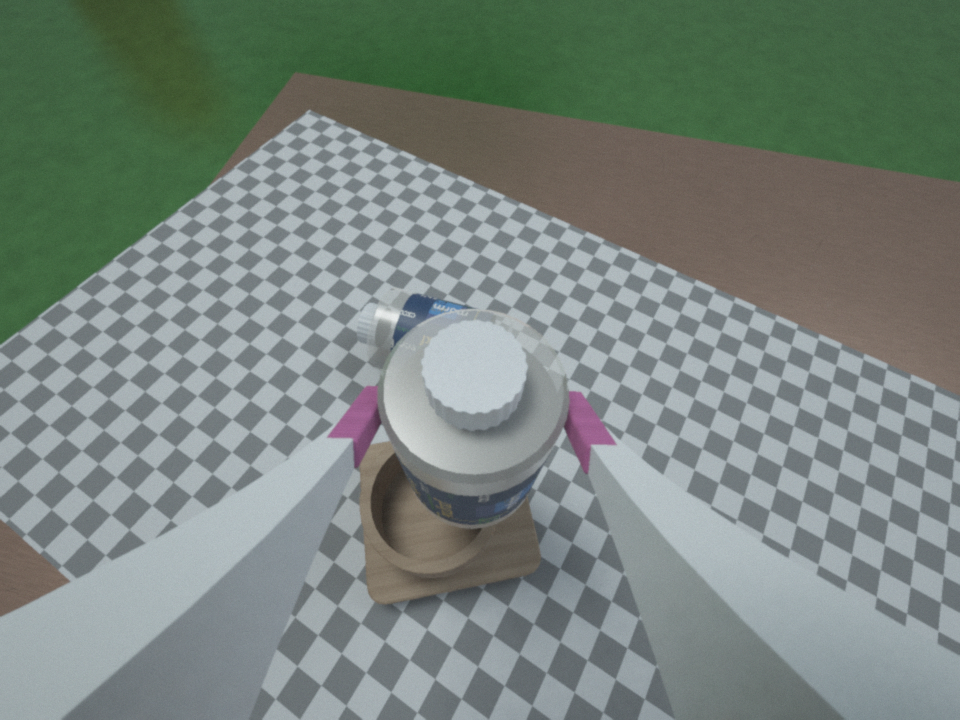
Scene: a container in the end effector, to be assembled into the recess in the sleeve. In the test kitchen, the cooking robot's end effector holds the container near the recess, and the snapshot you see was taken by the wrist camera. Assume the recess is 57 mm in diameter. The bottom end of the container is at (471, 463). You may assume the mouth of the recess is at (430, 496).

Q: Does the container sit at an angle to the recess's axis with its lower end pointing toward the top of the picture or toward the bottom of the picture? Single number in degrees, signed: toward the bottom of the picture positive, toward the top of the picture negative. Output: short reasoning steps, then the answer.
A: Lower end at (471, 463)
50 mm back along its center line: (472, 421)
If it were straight, that would be at (472, 421)
The difference has a component of 0.1 px toward the bottom of the picture
At about 2.87 px/mm, that's 0.1 / 2.87 = 0.0 mm
Its top leans asin(0.0 / 50) = 0° that way
Answer: 0
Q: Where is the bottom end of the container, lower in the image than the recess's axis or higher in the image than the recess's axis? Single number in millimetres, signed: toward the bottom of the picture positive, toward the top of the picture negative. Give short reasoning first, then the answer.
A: Lower end at (471, 463), recess at (430, 496)
Gap along the axis ≈ 30.4 mm
Pushed straight in, it lands at (471, 480)
Its miss has a component of 15.3 px toward the top of the picture
Scale that way ≈ 2.11 px/mm
Offset = 15.3 / 2.11 = 7.3 mm
Answer: -7.3
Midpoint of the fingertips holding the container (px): (473, 399)
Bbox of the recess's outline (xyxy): [370, 438, 490, 560]
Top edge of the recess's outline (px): (433, 438)
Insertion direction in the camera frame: [-0.02, 0.48, 0.88]
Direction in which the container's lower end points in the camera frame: [-0.02, 0.48, 0.88]
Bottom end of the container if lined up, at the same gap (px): (425, 480)
